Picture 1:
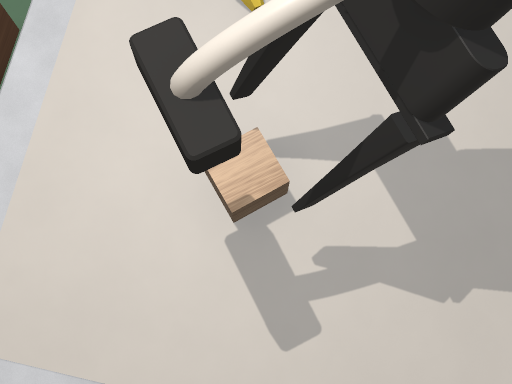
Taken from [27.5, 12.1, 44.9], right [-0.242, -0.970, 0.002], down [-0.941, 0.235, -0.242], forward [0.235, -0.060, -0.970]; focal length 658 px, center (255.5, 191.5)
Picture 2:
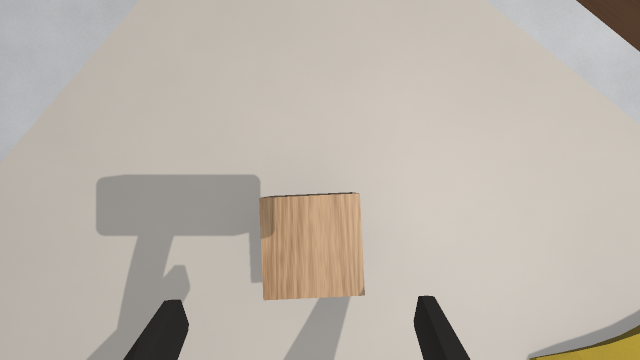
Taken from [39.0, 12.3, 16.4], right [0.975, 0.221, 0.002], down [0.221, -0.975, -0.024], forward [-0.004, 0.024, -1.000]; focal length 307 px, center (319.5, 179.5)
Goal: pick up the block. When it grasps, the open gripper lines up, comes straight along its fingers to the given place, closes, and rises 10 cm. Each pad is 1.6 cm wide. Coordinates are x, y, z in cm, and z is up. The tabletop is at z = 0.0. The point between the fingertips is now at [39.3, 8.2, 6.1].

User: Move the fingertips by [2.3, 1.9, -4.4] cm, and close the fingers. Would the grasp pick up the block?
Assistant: No
